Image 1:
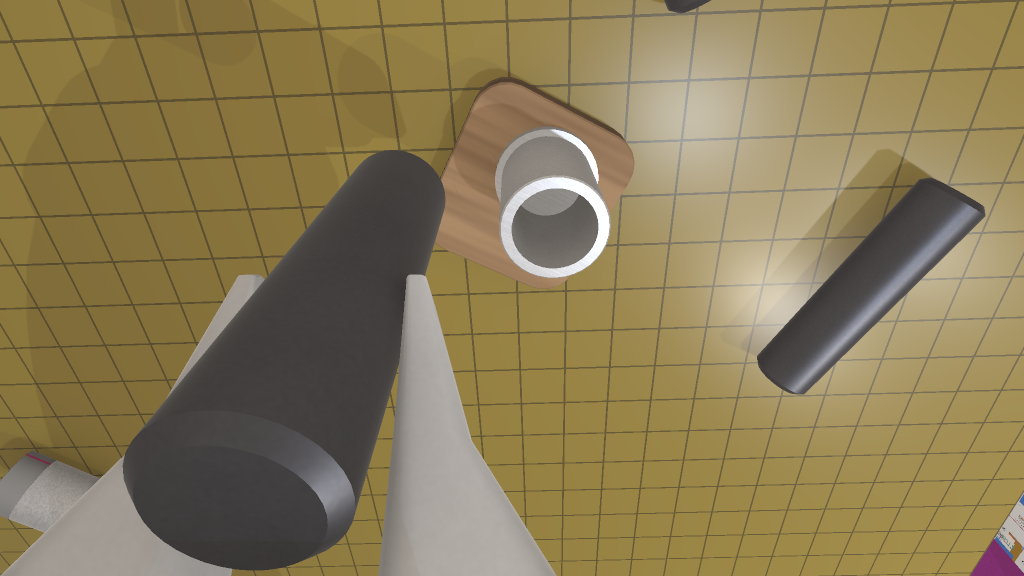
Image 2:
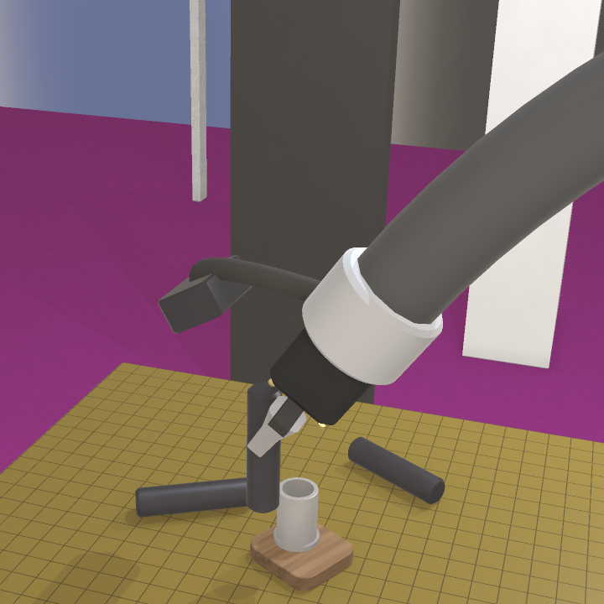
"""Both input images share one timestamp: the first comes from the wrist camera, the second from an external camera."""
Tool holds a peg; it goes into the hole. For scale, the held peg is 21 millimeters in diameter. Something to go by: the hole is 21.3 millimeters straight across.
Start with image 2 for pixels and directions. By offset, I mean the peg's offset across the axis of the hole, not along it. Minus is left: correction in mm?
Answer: 22.6 mm

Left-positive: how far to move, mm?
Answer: -22.6 mm

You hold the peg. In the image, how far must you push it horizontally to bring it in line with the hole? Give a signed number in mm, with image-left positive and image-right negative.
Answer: -22.6 mm

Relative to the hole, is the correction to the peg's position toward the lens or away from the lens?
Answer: Away from the lens

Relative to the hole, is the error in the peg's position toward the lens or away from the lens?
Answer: Toward the lens
